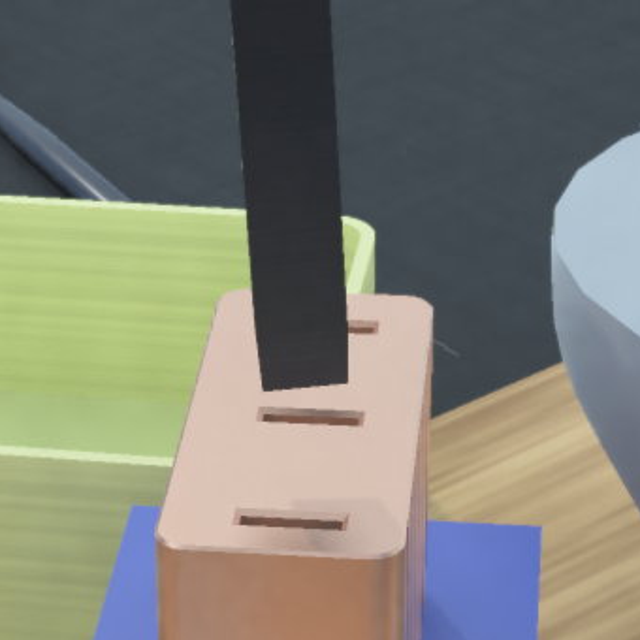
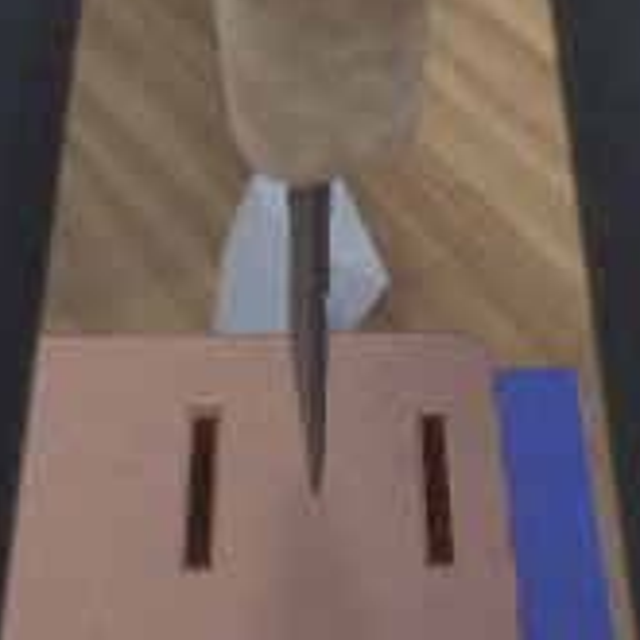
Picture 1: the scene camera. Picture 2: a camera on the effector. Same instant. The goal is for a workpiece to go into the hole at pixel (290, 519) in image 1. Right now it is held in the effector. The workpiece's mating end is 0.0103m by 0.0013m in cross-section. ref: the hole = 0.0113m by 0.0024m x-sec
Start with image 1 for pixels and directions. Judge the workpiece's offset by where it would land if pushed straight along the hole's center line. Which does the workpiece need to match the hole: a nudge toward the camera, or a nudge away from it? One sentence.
It needs a nudge toward the camera.
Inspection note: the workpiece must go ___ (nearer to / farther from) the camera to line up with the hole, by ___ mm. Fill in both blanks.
Nearer to, 13 mm
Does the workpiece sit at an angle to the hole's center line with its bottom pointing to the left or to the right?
Right
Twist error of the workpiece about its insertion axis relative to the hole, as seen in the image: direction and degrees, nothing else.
counterclockwise 11°
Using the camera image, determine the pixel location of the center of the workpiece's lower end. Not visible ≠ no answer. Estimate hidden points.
[305, 386]
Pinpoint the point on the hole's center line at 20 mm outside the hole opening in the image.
[290, 358]
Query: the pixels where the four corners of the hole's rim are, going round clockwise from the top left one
[240, 510], [342, 516], [341, 527], [238, 522]
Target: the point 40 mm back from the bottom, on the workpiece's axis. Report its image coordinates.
[283, 51]
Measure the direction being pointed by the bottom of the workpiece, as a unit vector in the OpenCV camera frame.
[0.07, 0.85, 0.52]
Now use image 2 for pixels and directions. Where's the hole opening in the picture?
[437, 482]
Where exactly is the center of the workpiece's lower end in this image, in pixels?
[305, 430]
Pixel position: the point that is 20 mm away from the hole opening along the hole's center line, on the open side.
[445, 376]
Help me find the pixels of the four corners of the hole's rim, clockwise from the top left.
[420, 411], [443, 411], [454, 559], [429, 559]
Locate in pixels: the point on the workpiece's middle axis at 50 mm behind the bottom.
[307, 149]
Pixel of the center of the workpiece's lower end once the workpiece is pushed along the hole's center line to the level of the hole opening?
[306, 479]
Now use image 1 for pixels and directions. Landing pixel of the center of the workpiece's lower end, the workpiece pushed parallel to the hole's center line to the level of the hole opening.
[304, 460]
